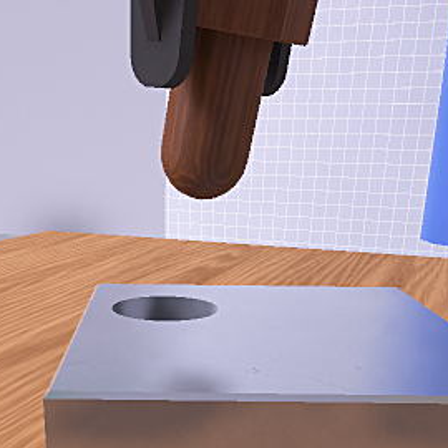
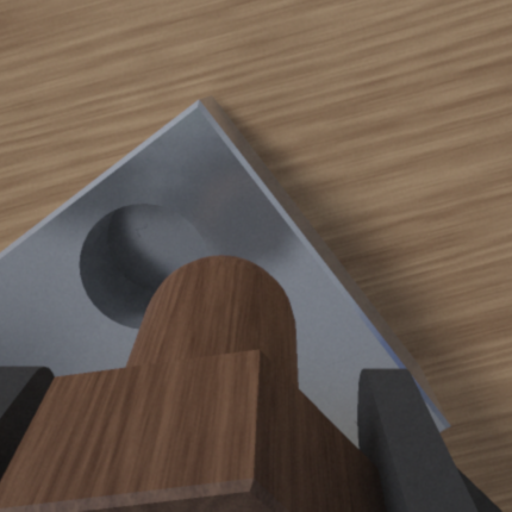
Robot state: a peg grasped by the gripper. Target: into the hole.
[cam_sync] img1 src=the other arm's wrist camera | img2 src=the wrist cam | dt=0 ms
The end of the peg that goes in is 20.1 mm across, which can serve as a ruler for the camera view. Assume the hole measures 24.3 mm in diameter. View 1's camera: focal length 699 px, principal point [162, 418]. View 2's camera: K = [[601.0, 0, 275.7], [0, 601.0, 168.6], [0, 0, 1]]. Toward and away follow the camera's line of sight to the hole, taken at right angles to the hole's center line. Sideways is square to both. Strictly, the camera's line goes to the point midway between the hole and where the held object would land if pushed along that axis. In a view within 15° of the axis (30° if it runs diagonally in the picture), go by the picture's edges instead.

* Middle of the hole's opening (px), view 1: [165, 307]
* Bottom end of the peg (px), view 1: [196, 197]
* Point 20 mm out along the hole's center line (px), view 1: [166, 216]
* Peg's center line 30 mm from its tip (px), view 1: [222, 56]
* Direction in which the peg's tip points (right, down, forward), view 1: [-0.16, 0.85, 0.49]
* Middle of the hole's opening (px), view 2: [144, 267]
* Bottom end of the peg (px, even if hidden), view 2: [226, 291]
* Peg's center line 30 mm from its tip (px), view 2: [201, 452]
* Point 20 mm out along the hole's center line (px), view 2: [117, 309]
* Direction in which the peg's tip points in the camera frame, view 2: [0.01, -0.35, 0.94]
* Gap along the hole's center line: 22.9 mm
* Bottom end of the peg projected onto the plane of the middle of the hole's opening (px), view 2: [235, 247]
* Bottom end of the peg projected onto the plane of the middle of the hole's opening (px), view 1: [193, 293]
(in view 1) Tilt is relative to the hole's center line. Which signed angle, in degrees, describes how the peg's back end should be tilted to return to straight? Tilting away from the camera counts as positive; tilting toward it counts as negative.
+8°
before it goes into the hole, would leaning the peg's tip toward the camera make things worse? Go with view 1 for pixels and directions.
no
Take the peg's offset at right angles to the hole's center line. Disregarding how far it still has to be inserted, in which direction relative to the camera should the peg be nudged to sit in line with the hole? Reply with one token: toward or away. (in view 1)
toward
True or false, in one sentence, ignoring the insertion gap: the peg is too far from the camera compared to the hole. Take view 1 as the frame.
True, it is too far from the camera.
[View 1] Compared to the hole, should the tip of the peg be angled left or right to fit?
Right.
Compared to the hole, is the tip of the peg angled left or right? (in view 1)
Left.
